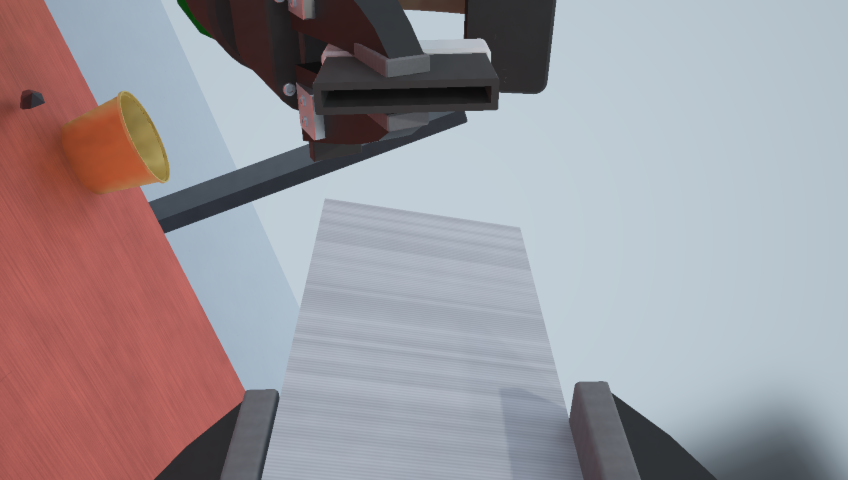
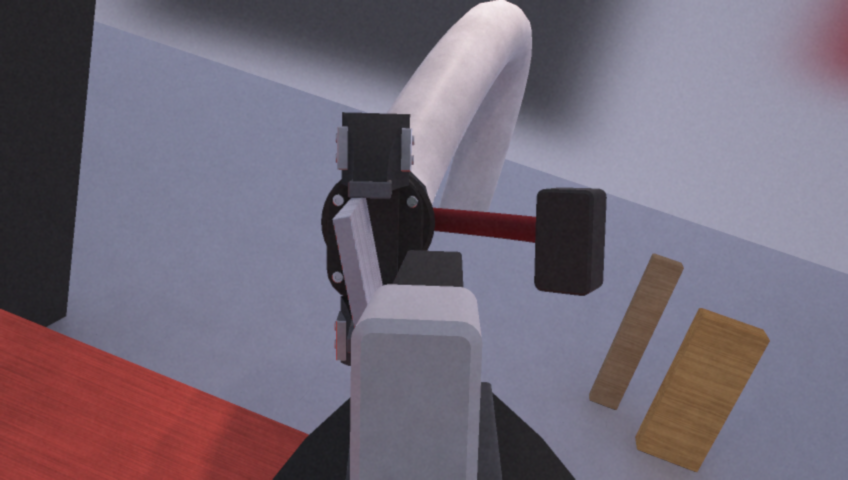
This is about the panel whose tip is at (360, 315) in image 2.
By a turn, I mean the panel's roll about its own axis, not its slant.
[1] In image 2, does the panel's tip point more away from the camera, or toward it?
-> toward

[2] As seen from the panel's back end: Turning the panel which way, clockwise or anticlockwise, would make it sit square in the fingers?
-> anticlockwise

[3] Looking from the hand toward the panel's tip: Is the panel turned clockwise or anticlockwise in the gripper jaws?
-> clockwise

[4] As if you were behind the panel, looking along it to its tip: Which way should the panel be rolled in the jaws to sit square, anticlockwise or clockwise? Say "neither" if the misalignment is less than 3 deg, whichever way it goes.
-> anticlockwise

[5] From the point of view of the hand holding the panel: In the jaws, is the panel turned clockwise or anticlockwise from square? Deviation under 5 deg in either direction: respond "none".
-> clockwise
